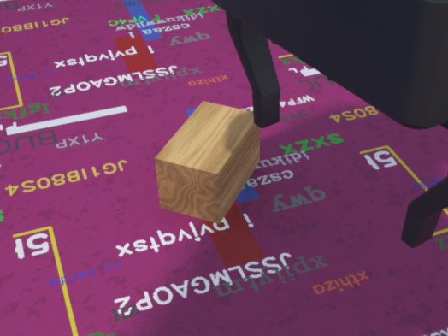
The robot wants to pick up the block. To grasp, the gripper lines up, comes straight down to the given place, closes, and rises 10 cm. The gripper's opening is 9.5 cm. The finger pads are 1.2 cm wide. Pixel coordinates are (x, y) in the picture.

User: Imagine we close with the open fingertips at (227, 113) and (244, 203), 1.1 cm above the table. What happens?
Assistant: It slips out as the fingers close.
